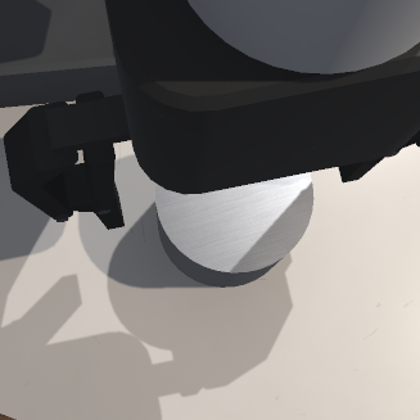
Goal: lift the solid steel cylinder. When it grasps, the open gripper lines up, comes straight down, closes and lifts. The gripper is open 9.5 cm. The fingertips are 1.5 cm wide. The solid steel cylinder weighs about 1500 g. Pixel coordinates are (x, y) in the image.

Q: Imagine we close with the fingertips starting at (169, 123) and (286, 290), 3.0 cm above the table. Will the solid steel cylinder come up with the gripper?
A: Yes
